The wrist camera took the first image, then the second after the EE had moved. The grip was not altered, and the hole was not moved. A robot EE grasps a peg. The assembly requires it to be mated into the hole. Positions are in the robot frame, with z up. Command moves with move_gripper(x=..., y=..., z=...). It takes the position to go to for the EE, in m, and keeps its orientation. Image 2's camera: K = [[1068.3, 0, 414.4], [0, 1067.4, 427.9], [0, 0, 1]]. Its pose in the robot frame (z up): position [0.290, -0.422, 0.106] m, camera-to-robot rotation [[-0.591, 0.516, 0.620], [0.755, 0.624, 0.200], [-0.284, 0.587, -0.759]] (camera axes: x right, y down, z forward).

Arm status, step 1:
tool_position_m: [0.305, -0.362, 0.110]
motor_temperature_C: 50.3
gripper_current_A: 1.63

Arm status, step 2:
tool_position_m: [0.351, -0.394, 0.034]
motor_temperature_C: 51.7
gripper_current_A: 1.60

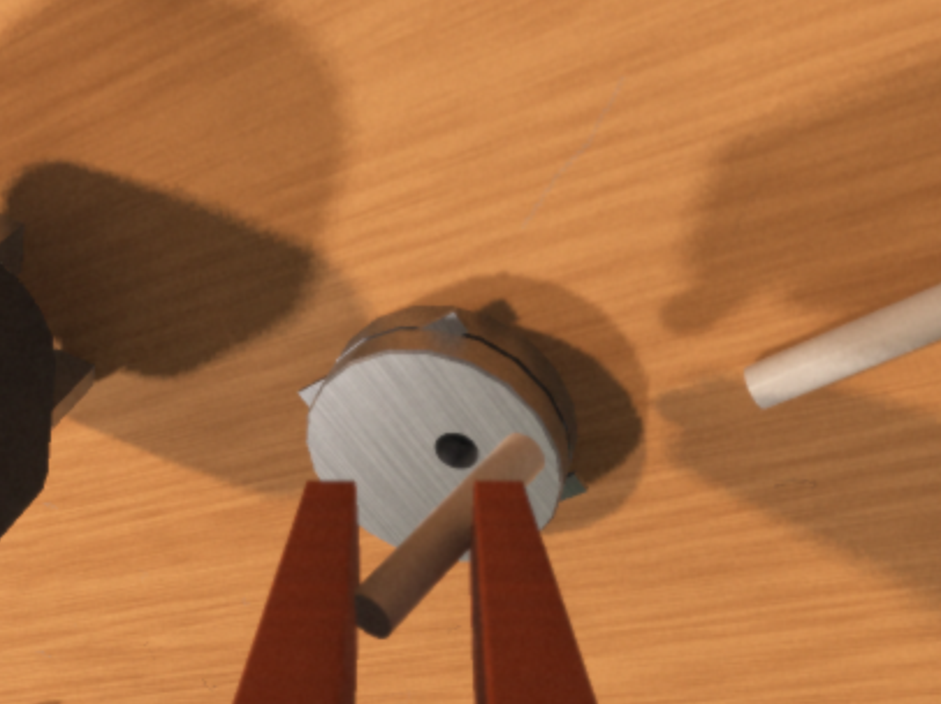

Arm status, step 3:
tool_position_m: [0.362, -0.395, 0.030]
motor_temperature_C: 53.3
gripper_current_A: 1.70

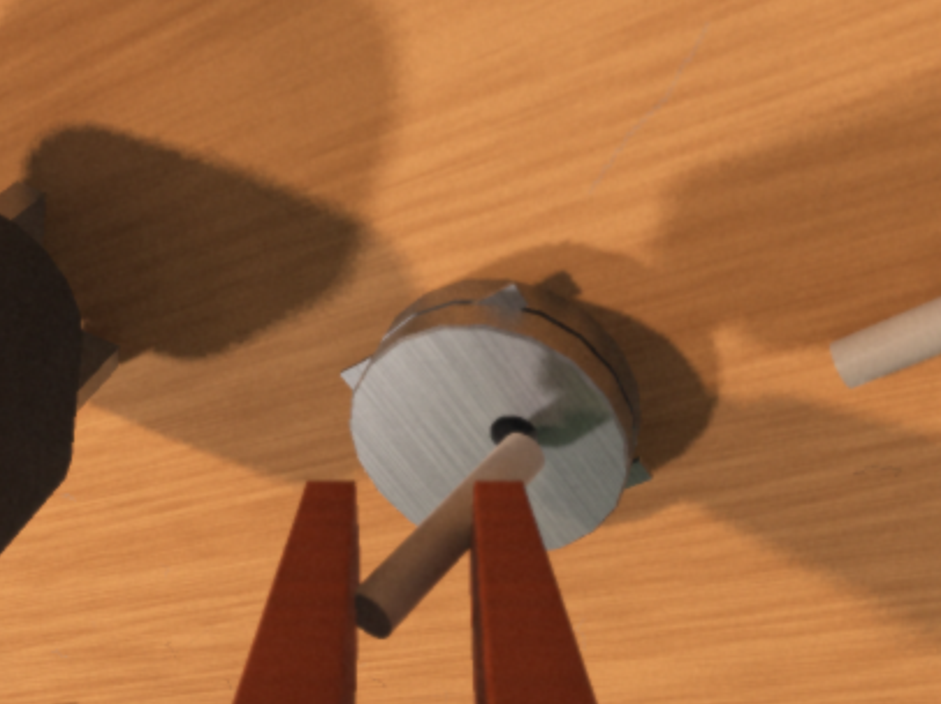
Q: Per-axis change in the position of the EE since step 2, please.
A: [0.011, -0.001, -0.004]

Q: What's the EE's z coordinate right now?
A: 0.030 m

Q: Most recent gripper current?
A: 1.70 A

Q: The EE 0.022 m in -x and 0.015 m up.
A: move_gripper(x=0.340, y=-0.395, z=0.045)

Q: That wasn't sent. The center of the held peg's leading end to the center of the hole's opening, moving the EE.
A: move_gripper(x=0.363, y=-0.396, z=0.027)
